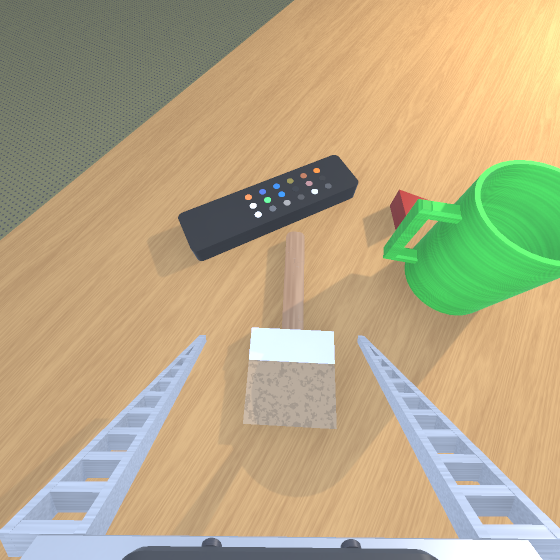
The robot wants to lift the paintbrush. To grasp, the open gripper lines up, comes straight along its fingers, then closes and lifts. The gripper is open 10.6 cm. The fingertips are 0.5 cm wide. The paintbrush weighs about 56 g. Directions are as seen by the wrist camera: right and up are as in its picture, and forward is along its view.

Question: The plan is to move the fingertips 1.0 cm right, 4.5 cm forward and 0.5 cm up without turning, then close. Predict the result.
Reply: It's held firmly, and lifts cleanly.
